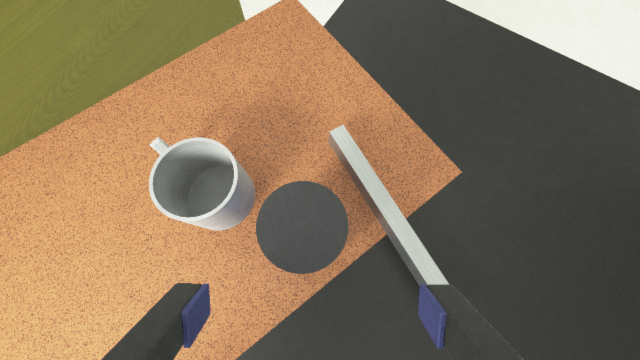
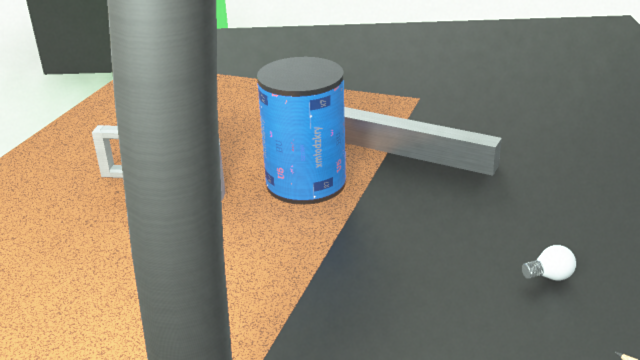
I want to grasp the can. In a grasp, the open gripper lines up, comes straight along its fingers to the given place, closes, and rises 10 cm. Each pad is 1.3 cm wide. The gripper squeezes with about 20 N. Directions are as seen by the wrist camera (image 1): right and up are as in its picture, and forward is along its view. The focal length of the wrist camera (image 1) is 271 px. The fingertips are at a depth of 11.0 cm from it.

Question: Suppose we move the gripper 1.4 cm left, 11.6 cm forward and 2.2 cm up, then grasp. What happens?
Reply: It's held firmly, and lifts cleanly.

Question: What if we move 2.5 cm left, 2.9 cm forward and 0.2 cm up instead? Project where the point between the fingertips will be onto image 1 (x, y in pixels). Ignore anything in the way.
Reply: (266, 269)

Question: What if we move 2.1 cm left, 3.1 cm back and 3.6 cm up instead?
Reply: (239, 221)

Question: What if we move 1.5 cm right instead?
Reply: (352, 299)

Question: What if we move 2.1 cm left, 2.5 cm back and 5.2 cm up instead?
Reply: (245, 166)
